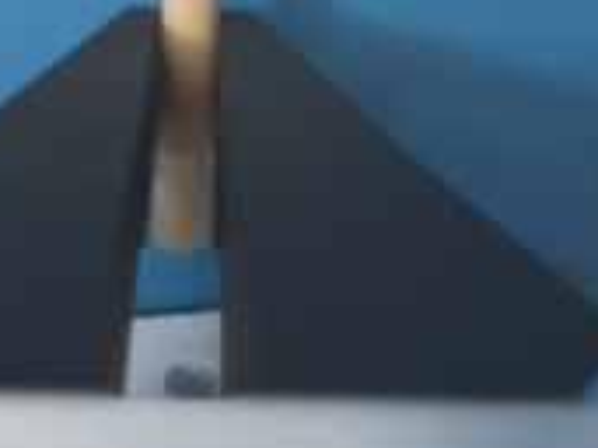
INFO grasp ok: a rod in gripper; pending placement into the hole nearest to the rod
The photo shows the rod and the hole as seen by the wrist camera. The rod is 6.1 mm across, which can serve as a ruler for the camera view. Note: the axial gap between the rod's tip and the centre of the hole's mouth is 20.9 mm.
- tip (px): (180,236)
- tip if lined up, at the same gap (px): (180,235)
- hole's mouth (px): (193,378)

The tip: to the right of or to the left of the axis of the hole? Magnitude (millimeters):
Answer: 0.0 mm
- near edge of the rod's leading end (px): (182,253)

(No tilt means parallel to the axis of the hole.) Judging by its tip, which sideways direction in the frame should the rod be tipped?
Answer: Right
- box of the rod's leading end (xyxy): [154, 220, 206, 252]
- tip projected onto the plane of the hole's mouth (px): (193,378)
